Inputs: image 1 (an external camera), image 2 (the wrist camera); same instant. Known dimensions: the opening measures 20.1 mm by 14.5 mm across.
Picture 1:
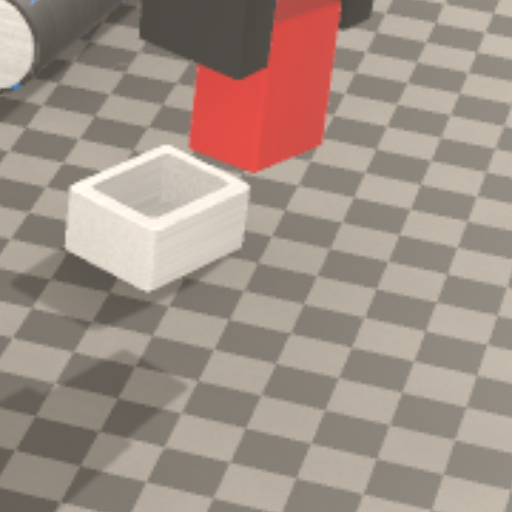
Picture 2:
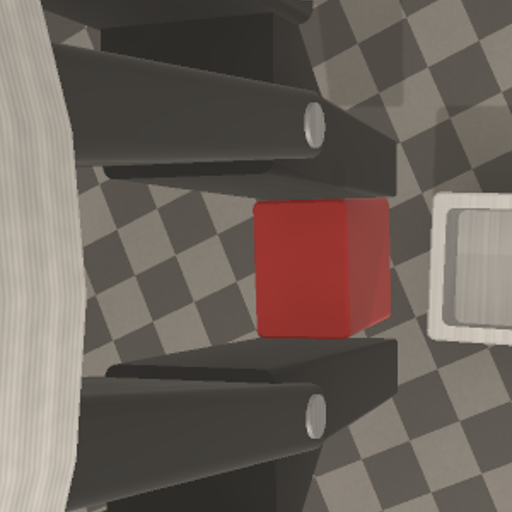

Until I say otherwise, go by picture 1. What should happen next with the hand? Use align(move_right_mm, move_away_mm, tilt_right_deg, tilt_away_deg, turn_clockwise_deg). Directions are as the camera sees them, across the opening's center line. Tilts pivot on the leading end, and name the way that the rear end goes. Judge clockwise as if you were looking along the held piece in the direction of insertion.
align(-14.6, 12.3, 0, -5, 3)
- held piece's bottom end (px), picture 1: (255,147)
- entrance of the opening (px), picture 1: (160,185)
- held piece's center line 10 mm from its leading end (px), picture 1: (262,89)
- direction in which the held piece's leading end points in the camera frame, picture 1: [-0.07, 0.89, 0.44]
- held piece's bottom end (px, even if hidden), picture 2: (349,258)
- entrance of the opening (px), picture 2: (486,268)
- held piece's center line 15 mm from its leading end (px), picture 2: (321,264)
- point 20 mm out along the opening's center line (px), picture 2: (458,269)
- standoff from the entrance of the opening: 15 mm
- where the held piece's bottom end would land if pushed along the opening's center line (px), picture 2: (377,258)
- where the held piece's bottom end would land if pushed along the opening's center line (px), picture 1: (244,230)
